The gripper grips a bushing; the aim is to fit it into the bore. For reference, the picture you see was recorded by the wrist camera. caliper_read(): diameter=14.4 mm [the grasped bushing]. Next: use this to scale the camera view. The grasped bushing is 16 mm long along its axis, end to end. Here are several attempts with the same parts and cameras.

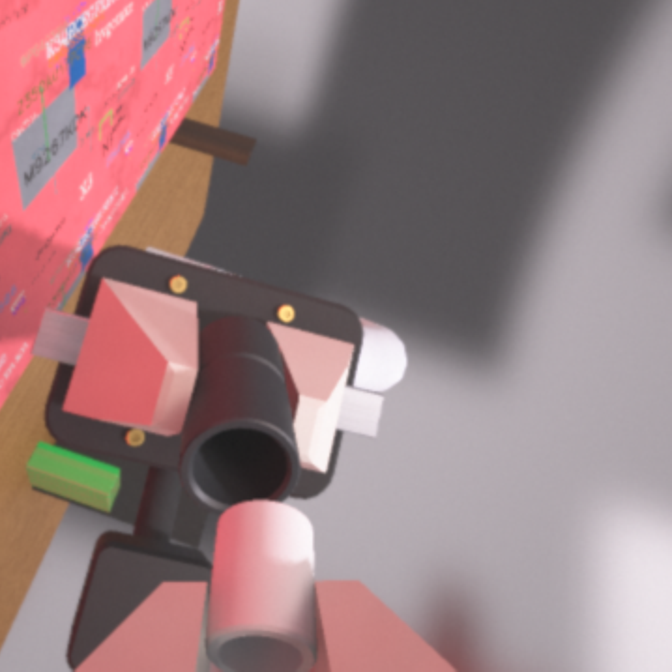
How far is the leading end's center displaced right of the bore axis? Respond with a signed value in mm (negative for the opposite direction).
3.4
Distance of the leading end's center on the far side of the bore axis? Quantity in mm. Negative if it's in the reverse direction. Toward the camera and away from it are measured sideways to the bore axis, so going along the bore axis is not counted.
-0.5
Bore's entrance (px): [240, 471]

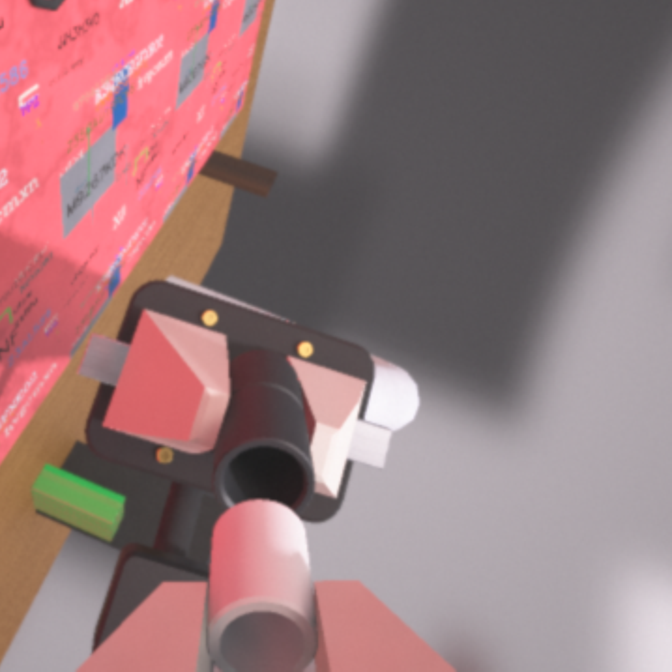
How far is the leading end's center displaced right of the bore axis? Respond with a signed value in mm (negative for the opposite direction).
-1.2
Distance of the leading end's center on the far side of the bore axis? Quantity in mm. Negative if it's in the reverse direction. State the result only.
-11.8
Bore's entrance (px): [263, 484]

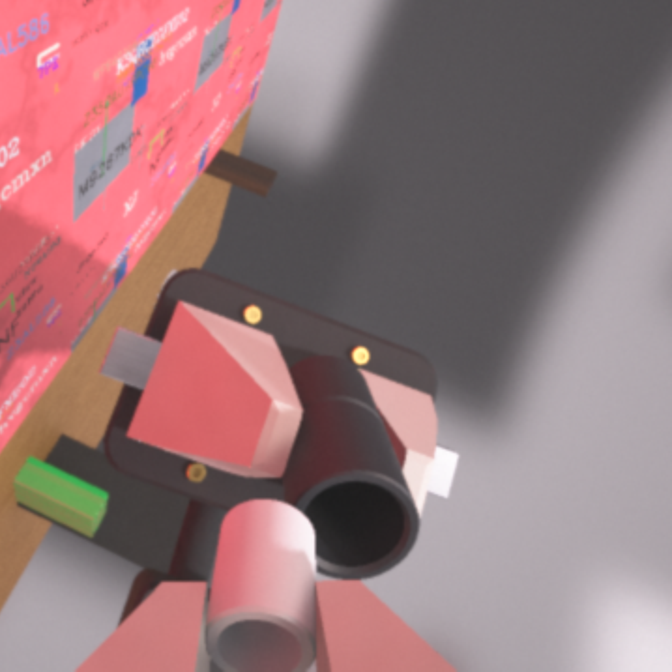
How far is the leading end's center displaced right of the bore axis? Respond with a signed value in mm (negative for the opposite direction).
-13.7
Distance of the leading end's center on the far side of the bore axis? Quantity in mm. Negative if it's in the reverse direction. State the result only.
-4.3
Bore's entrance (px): [353, 528]
